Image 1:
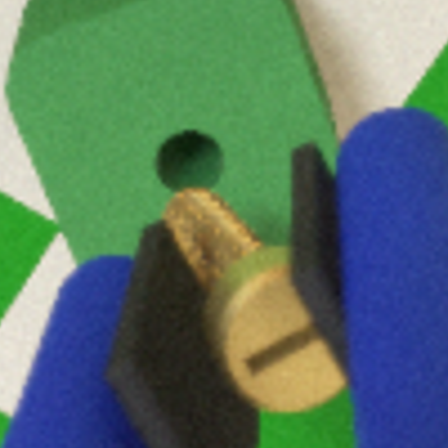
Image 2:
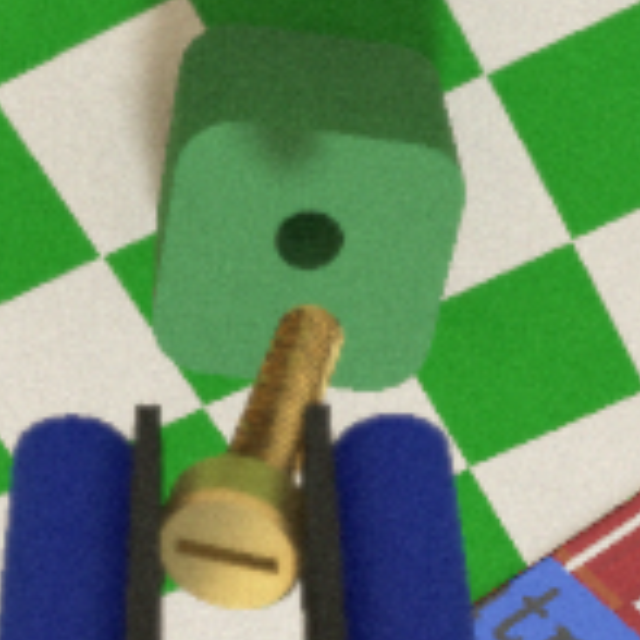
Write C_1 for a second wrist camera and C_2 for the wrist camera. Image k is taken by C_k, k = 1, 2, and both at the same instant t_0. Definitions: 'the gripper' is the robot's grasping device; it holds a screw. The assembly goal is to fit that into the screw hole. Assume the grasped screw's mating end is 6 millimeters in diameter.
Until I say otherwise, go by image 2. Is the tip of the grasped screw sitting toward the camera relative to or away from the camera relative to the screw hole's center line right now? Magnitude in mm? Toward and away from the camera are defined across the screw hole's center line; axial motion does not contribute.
Away, 0.2 mm
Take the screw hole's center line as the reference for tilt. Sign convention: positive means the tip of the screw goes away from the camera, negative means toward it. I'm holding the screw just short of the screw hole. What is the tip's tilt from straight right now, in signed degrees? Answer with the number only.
2
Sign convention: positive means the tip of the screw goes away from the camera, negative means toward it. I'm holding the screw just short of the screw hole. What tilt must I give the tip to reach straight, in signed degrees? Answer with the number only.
-2
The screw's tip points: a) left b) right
b
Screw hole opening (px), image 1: [189, 163]
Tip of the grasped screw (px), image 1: [194, 219]
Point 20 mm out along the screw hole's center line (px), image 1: [191, 248]
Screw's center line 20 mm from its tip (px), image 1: [255, 292]
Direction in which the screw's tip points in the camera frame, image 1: [-0.32, -0.37, 0.87]
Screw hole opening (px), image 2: [308, 240]
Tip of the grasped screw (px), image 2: [310, 332]
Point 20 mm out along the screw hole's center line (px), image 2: [319, 362]
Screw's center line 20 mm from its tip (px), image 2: [260, 466]
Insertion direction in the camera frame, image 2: [-0.01, -0.49, 0.87]
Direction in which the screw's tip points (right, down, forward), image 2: [0.23, -0.46, 0.85]
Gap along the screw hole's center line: 15.0 mm
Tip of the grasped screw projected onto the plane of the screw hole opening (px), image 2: [303, 243]
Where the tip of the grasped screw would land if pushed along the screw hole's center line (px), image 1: [193, 158]
